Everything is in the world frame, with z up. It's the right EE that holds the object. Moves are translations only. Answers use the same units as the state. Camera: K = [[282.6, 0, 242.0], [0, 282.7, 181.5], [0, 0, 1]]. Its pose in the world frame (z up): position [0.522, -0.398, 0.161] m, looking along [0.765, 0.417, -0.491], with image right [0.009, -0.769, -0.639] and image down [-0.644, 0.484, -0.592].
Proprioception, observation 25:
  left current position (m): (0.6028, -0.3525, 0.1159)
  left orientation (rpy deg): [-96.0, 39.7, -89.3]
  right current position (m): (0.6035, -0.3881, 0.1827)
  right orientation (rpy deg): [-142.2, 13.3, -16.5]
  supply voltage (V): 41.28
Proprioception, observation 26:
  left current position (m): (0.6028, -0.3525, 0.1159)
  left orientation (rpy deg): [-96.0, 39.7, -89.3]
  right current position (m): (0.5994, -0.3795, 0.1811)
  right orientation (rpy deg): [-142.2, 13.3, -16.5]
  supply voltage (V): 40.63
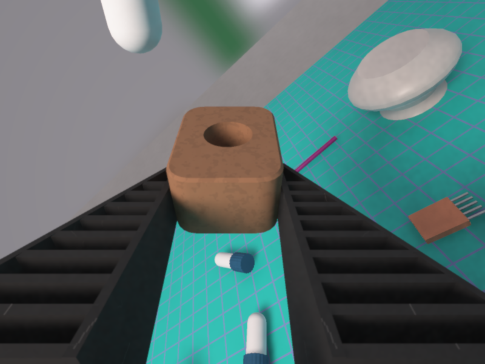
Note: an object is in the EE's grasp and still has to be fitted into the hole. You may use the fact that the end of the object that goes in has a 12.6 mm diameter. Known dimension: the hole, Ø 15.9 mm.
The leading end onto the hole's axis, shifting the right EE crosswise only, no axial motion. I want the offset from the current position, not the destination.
(0.0026, -0.0165, -0.0137)
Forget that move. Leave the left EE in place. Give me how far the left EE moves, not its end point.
(0.0000, 0.0000, 0.0000)
